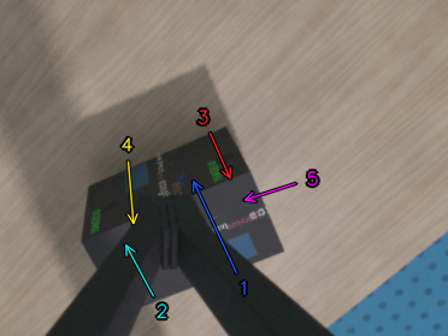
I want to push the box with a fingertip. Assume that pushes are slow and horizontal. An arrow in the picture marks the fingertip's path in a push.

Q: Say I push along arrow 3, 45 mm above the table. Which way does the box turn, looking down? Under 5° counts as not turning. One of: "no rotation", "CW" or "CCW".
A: CW
